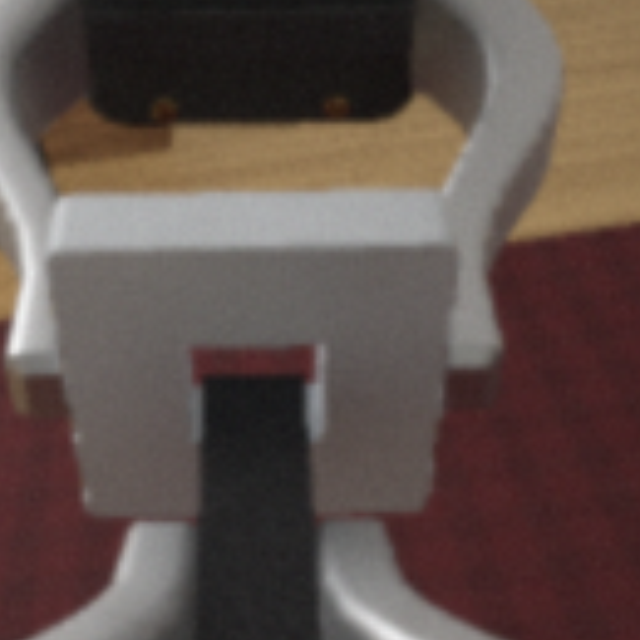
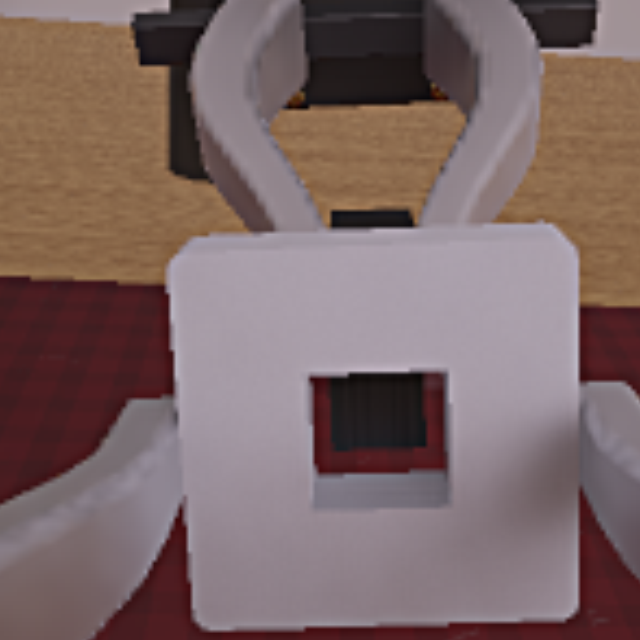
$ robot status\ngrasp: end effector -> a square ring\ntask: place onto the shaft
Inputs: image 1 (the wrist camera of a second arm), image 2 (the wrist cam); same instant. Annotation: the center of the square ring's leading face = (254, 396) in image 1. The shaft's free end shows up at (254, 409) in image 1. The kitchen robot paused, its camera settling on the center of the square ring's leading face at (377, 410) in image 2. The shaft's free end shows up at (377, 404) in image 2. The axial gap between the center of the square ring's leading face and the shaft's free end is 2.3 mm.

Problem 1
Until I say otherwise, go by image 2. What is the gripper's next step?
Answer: It's lined up and straight, so push it straight on.
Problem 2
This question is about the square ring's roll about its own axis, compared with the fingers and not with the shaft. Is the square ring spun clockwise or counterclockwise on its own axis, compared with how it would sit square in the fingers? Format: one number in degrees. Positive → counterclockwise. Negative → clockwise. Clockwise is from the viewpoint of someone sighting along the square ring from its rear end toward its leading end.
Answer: 0
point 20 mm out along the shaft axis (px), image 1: (253, 303)
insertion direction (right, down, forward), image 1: [0.00, 0.68, -0.74]
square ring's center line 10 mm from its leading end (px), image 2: (378, 440)
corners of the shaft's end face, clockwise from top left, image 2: (327, 360), (423, 356), (426, 447), (332, 451)
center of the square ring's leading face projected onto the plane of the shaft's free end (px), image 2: (377, 404)
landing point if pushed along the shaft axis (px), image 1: (254, 409)
